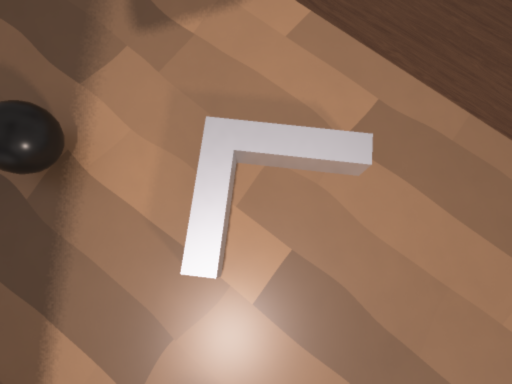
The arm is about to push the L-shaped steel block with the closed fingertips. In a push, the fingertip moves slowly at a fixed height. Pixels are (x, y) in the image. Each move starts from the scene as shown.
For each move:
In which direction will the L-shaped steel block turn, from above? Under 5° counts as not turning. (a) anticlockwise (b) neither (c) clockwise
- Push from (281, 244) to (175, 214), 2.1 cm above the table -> c
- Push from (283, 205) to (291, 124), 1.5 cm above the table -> a
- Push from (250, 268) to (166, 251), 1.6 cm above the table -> c
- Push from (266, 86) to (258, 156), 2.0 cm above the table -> b
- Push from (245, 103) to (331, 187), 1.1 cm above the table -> c
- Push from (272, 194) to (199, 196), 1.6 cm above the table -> c
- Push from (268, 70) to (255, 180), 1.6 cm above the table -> b
